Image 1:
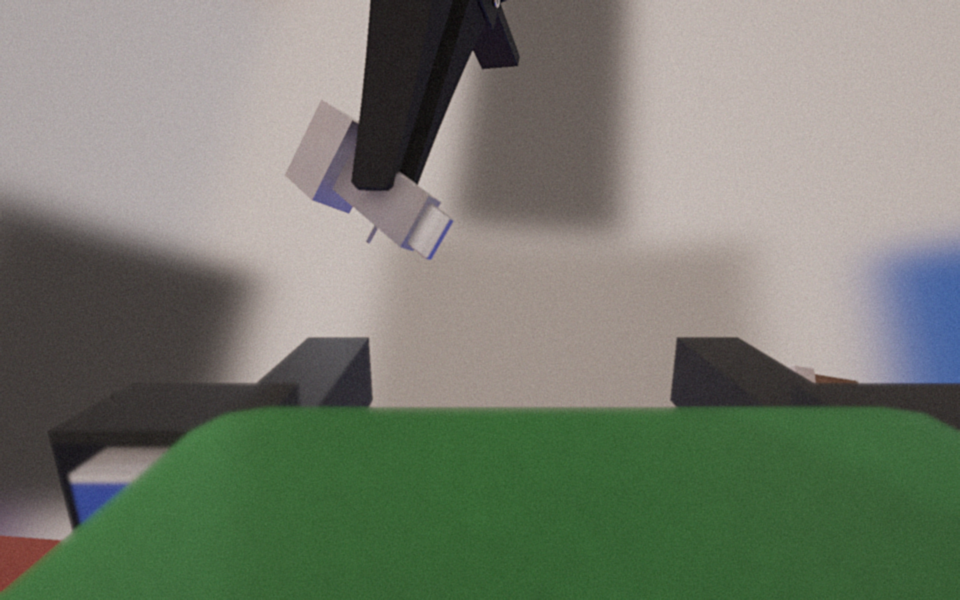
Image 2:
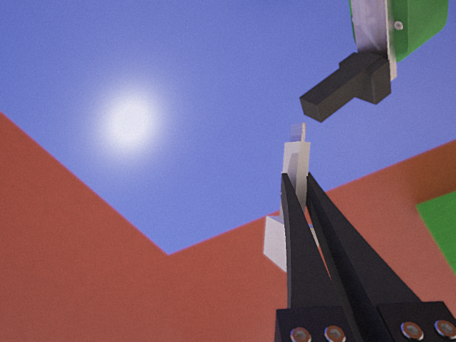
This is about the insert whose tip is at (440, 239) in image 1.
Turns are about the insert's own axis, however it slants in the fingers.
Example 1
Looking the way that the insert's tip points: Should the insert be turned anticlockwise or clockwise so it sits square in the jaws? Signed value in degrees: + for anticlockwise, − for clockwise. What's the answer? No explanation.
+13.3
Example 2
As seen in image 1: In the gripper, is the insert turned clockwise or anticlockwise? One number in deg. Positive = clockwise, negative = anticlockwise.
-13.3
